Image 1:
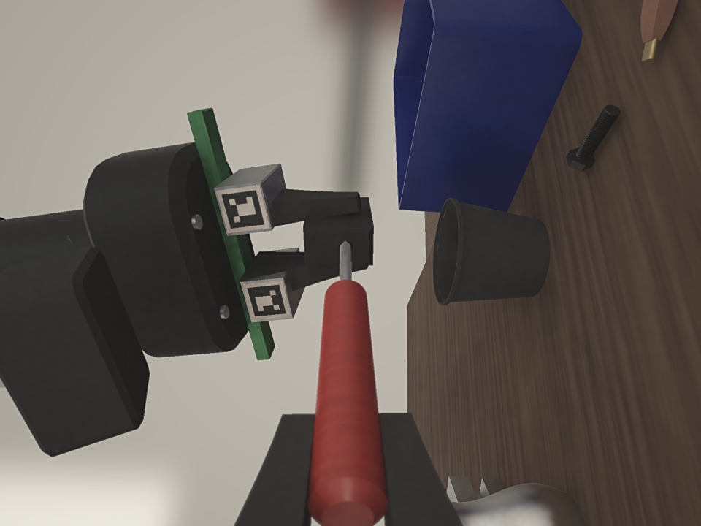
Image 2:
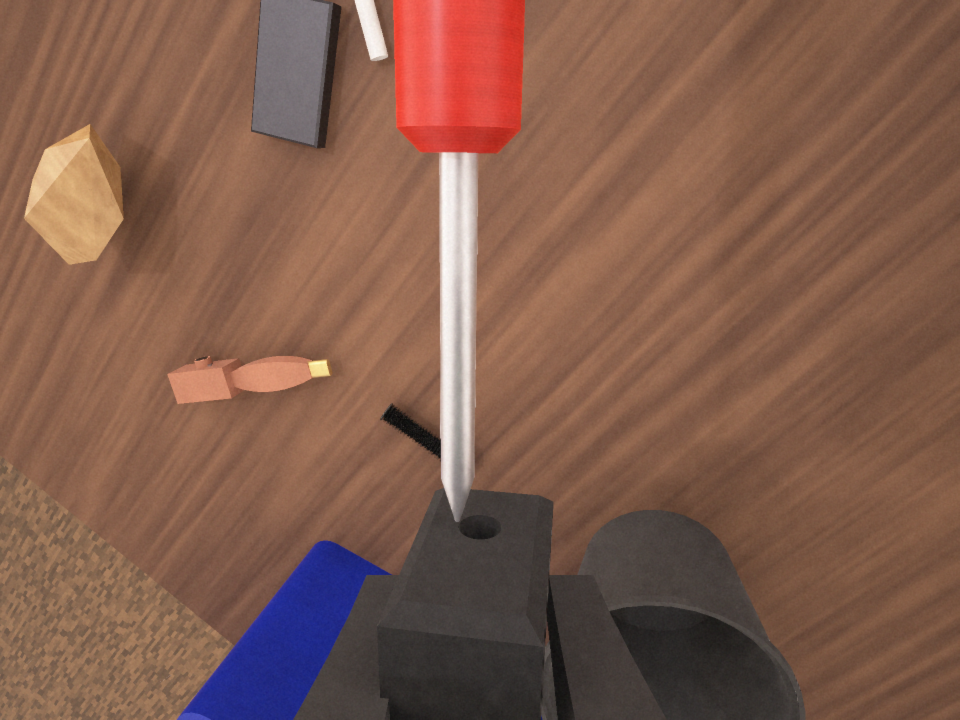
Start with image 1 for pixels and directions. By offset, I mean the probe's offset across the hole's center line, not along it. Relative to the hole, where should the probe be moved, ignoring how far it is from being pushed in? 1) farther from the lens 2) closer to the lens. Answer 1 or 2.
1
